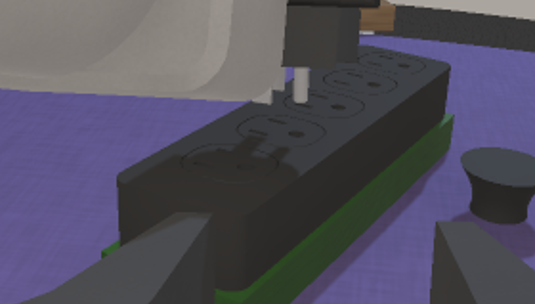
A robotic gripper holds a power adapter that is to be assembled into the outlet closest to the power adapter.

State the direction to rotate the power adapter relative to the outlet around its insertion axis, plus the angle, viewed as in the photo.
clockwise, 10.2°
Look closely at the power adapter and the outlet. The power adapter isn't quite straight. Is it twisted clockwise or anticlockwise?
anticlockwise
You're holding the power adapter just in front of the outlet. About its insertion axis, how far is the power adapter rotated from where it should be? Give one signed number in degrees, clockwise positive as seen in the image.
-10.2°
